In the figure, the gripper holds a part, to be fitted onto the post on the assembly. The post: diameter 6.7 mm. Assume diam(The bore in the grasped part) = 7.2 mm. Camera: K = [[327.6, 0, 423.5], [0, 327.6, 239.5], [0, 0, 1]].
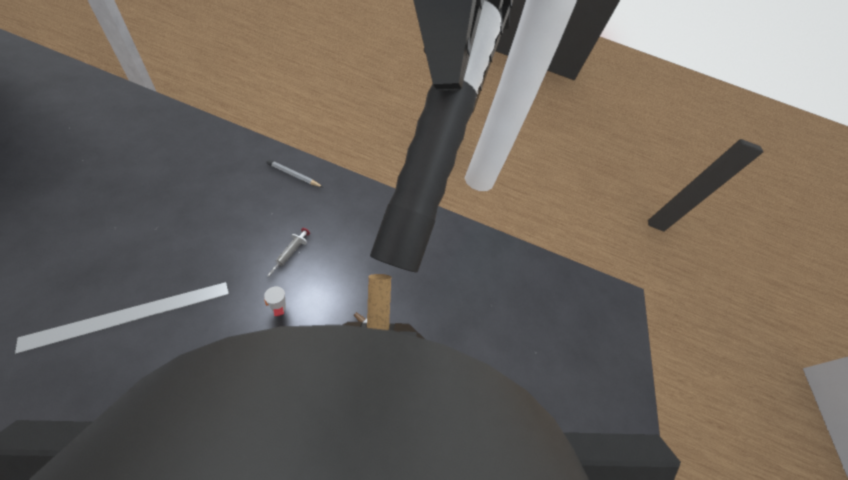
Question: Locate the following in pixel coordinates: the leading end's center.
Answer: (393, 264)

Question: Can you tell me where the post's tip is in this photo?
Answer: (379, 276)

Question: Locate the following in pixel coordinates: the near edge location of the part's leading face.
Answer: (395, 266)

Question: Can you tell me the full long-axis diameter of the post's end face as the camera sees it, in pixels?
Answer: 23

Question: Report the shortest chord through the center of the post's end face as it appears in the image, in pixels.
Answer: 6

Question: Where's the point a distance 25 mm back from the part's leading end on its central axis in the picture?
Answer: (421, 185)

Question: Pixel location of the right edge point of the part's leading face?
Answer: (417, 272)

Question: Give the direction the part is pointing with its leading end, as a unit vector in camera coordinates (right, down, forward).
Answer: [-0.33, 0.94, -0.03]

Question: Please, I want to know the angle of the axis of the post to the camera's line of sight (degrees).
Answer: 76

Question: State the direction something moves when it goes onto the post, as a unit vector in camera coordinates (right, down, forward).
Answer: [-0.06, 0.99, 0.13]

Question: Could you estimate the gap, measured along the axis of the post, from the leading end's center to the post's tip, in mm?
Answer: 3.7

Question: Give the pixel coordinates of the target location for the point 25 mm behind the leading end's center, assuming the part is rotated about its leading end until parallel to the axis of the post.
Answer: (397, 178)

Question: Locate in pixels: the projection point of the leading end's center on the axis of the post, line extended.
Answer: (380, 264)

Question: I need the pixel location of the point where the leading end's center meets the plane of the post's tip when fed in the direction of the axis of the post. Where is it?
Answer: (393, 276)

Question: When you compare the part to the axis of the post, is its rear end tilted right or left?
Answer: Right

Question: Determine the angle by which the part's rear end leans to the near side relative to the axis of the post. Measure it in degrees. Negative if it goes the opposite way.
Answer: -8

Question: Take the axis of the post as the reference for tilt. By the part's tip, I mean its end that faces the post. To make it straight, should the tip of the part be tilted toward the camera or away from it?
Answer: The tip should be tilted 8° away from the camera.

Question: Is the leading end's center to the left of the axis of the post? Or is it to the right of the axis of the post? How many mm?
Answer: 3.9 mm right

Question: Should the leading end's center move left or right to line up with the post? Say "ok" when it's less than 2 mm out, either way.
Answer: Left
